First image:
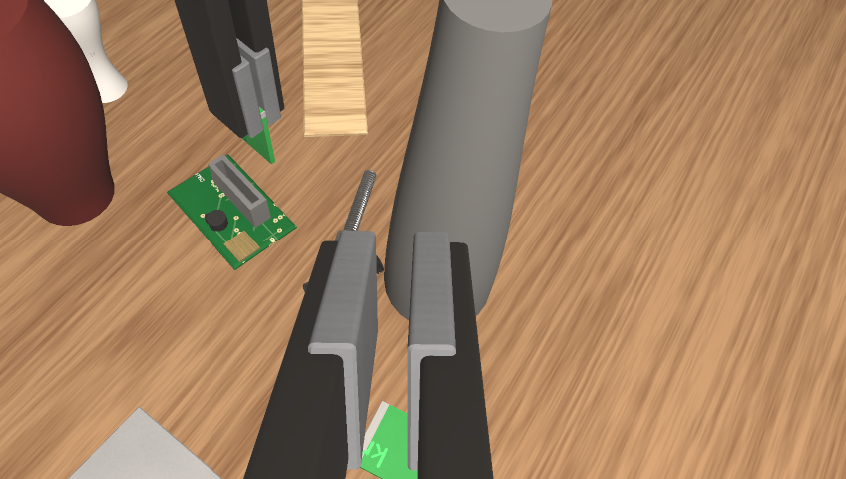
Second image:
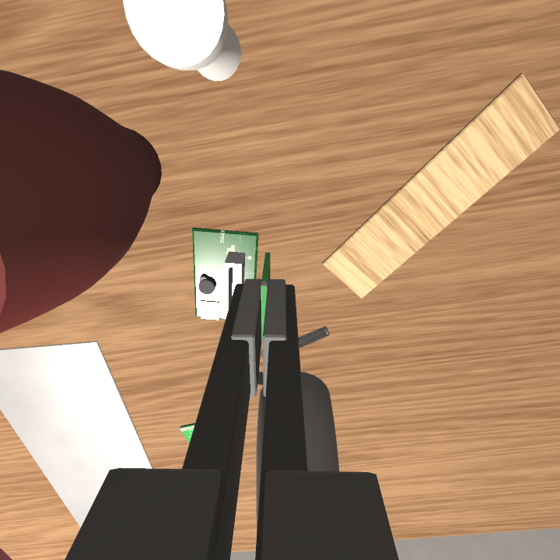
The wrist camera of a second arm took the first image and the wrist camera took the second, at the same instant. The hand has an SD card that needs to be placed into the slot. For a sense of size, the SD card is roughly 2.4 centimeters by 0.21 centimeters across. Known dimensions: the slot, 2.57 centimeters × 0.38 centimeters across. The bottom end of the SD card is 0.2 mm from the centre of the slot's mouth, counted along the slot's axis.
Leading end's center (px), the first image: x=254, y=146
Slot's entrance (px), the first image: x=236, y=181
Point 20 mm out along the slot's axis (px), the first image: x=227, y=151
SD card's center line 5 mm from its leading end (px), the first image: x=253, y=139
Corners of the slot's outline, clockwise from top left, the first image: x=214, y=164, x=222, y=159, x=259, y=198, x=251, y=203
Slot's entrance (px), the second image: x=232, y=292
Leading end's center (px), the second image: x=267, y=277
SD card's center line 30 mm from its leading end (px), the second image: x=264, y=312
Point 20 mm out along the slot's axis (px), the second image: x=225, y=316
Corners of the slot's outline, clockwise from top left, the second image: x=228, y=267, x=237, y=267, x=236, y=316, x=228, y=315
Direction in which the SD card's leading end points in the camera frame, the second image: [0.01, -0.44, 0.90]
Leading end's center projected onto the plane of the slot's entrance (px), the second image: x=267, y=276
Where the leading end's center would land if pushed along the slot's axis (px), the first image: x=254, y=146

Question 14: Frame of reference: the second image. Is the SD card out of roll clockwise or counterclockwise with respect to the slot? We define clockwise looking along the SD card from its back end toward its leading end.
Counterclockwise

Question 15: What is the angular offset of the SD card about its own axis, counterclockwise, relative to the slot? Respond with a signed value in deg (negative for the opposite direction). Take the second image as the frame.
4

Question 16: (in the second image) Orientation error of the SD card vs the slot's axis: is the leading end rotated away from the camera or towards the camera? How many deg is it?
0 degrees

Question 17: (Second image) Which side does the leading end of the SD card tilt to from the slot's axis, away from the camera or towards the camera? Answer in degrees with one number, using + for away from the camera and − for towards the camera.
0

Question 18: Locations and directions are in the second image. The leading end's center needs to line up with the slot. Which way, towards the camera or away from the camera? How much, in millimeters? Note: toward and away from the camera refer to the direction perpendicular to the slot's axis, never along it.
Away, 12 mm

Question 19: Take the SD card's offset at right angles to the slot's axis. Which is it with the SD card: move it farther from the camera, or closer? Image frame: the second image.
Move it farther from the camera, 12 mm.
